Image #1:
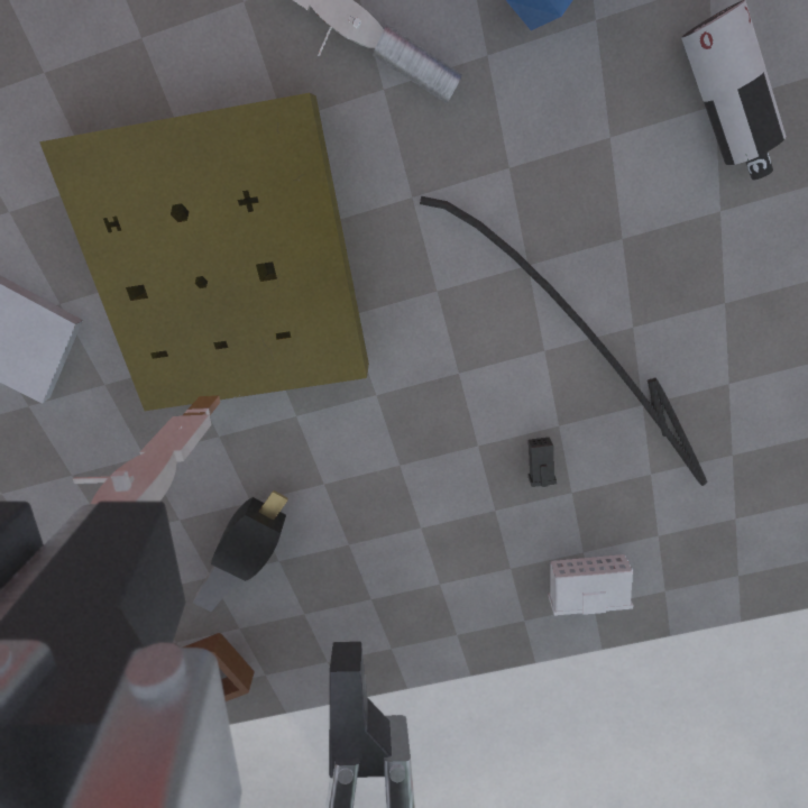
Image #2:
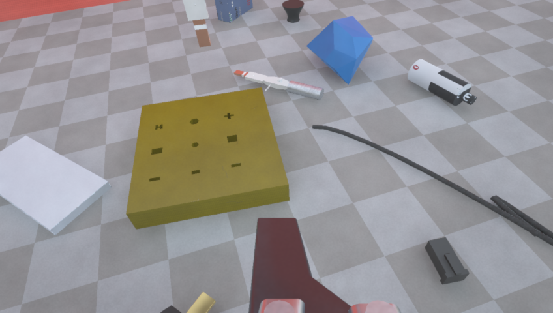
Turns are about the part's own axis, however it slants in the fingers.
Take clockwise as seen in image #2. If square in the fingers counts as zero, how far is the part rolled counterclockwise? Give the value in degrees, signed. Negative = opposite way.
4
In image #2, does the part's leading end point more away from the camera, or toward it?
away
